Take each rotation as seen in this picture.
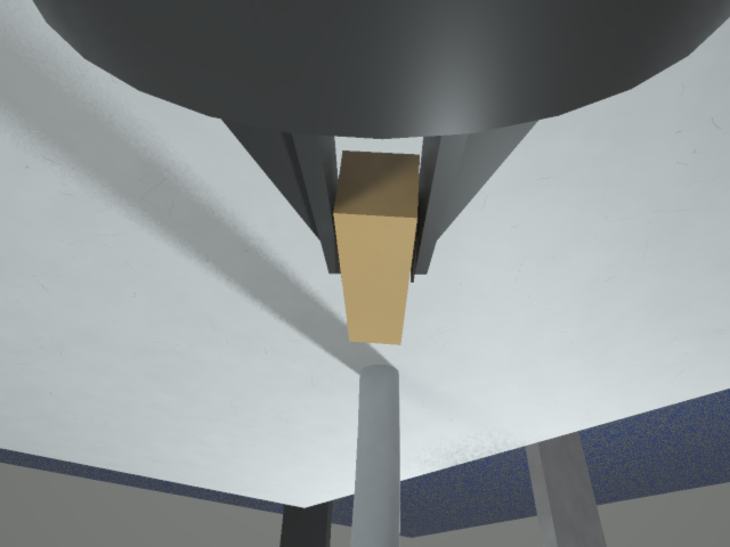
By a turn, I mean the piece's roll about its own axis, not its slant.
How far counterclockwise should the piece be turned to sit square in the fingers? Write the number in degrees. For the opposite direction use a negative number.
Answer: +4

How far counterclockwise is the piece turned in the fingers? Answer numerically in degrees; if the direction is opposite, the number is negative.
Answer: -4
